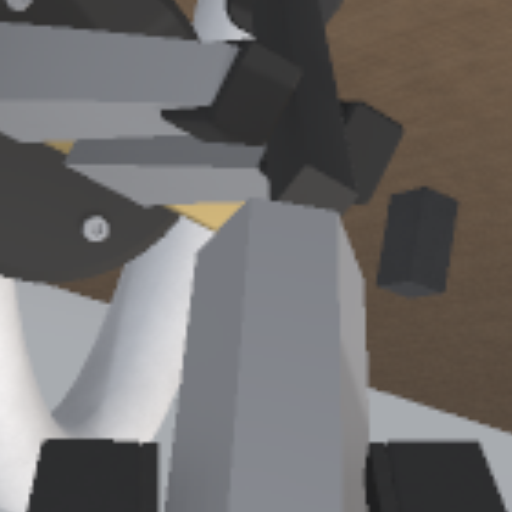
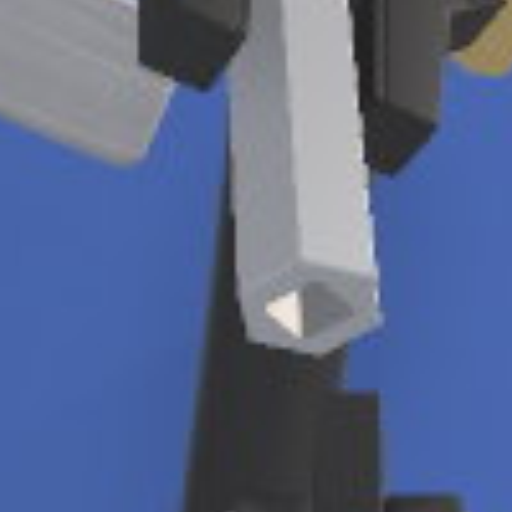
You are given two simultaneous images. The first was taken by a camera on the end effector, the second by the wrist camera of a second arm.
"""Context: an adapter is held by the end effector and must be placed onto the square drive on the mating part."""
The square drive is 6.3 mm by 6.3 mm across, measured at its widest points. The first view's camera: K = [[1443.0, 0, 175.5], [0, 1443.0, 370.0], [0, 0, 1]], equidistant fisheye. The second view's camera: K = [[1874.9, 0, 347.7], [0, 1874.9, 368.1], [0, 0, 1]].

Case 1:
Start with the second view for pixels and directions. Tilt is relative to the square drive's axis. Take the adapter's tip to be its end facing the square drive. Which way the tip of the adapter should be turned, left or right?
It should be turned to the left.
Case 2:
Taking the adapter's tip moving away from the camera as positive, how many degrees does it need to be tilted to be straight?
-1.9°
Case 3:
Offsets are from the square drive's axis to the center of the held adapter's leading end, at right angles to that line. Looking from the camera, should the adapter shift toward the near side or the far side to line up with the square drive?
Far side
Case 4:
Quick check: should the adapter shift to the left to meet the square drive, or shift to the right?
It should shift to the right.
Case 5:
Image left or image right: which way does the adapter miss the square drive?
Image left
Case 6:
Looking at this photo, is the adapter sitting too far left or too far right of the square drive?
It's sitting too far left.
